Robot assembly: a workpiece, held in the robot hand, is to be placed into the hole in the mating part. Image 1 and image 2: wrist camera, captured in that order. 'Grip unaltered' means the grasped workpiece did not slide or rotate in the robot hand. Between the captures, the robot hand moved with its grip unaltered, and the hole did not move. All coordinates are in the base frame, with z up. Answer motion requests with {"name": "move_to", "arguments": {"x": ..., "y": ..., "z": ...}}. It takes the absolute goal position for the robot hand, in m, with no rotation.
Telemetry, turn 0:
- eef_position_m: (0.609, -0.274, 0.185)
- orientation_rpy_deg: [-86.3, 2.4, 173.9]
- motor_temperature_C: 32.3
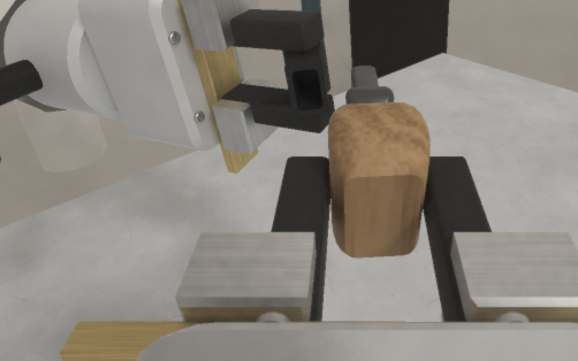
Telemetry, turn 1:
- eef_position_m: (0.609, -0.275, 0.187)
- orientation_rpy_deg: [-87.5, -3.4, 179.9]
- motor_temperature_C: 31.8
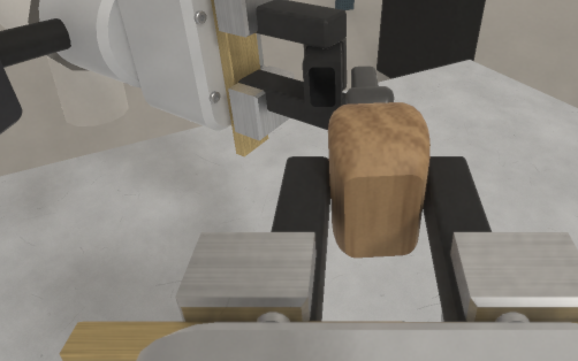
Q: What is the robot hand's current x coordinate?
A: 0.609 m
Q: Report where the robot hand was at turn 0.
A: (0.609, -0.274, 0.185)
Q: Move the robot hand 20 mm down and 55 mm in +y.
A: {"name": "move_to", "arguments": {"x": 0.609, "y": -0.220, "z": 0.167}}
